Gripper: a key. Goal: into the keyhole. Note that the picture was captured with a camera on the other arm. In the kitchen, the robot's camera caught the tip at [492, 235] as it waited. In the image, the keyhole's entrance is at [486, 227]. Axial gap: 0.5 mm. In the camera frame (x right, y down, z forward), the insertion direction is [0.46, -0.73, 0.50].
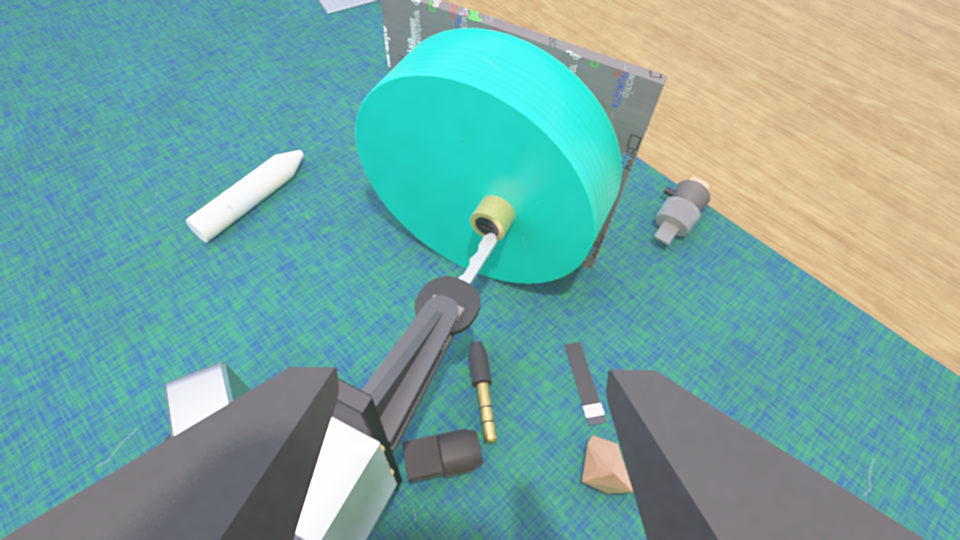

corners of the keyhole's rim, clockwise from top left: [479, 222], [494, 228], [493, 231], [479, 225]
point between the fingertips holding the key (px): [449, 305]
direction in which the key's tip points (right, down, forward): [0.46, -0.72, 0.51]
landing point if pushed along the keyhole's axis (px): [493, 234]
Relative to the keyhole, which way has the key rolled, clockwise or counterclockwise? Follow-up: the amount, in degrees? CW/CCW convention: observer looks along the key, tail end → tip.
Hard to tell from this view: probably between 5° clockwise and 23° counterclockwise. I'd look again from closer, or from another side.
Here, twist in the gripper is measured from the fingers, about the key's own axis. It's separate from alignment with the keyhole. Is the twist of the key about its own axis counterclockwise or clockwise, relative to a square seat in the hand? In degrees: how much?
Hard to tell from this view: probably between 4° clockwise and 25° counterclockwise. A closer look or another angle would help.
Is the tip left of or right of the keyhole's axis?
right
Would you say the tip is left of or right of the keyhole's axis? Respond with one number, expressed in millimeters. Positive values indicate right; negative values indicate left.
5
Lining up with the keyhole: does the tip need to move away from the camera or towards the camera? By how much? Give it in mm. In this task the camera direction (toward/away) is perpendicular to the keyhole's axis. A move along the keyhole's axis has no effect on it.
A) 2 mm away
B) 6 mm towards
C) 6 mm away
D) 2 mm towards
D
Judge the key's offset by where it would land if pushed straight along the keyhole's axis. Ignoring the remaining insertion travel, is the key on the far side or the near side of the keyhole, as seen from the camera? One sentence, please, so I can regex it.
It is on the far side.
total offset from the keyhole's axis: 5 mm
